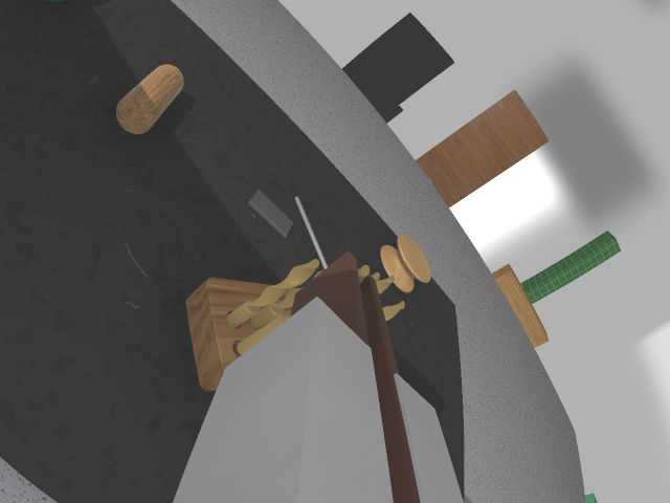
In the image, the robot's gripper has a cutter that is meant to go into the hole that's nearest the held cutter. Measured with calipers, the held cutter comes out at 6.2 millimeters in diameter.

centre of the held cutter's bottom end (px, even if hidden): (242, 349)
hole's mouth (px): (241, 348)
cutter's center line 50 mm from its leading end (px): (328, 295)
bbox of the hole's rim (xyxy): [233, 339, 249, 357]
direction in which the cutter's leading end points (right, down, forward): [-0.69, 0.51, 0.51]
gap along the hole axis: 0.23 cm
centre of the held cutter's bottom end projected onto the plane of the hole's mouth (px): (239, 351)
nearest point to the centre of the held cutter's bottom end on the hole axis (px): (244, 346)
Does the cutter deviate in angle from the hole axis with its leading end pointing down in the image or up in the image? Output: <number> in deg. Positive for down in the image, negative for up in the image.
+2
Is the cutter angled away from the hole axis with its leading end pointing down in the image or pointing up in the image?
down
